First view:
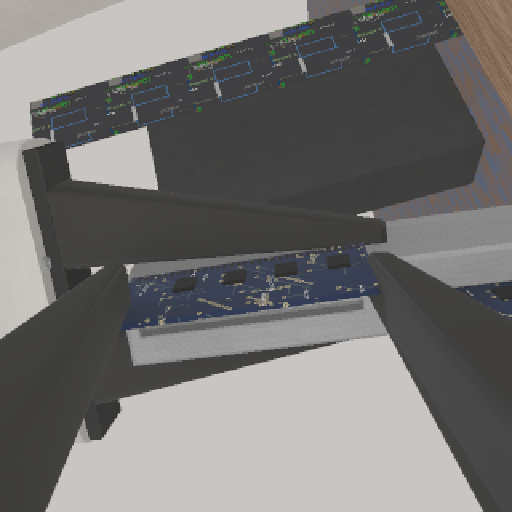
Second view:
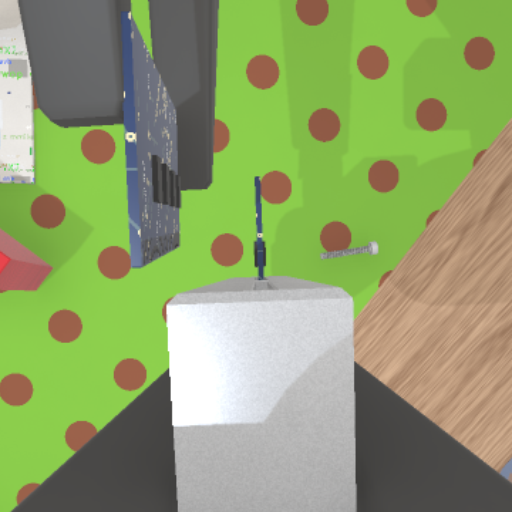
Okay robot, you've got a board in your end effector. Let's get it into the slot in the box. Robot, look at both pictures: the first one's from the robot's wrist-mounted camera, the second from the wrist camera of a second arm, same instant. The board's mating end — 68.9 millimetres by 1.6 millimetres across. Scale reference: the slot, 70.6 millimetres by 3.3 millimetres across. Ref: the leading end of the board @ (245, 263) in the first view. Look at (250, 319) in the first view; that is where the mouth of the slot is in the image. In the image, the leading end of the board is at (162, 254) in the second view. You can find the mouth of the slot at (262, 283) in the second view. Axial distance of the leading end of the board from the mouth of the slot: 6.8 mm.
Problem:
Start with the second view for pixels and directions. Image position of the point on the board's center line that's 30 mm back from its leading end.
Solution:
(157, 100)
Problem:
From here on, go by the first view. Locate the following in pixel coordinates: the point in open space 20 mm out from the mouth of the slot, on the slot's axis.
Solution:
(251, 346)
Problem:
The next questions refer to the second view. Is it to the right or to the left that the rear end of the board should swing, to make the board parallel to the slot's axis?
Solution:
Left
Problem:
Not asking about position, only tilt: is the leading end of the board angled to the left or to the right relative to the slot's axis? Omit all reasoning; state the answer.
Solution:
Left
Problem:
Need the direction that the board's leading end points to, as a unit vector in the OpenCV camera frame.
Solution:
[0.01, 0.98, 0.21]
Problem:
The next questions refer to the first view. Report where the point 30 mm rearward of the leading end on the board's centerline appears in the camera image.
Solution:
(236, 304)
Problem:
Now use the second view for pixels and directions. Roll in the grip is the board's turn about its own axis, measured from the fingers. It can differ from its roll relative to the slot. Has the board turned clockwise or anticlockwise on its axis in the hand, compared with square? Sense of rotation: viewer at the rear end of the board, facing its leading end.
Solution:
Anticlockwise
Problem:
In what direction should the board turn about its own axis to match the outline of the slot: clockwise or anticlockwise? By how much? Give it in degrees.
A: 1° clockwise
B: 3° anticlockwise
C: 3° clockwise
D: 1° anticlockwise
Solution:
C
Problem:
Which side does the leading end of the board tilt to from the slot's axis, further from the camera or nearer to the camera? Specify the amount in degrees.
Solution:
Further, 5°
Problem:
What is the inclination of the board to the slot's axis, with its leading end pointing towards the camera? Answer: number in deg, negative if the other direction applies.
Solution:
-5
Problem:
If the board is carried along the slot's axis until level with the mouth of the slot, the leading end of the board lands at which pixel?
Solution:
(164, 287)
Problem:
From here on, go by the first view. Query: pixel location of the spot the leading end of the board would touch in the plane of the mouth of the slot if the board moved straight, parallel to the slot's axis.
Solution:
(244, 256)
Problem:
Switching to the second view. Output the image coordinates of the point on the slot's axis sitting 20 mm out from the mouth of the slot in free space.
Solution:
(258, 184)
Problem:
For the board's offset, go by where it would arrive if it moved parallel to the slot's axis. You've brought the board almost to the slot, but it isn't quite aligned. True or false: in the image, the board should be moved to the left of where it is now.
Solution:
False
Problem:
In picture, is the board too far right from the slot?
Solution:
No
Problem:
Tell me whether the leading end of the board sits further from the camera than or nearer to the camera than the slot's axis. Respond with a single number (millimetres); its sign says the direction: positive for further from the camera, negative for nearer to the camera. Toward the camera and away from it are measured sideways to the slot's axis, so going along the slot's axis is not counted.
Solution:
2.7
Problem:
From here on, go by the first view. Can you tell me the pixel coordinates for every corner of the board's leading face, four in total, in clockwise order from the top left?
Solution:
(136, 277), (358, 243), (359, 248), (137, 282)
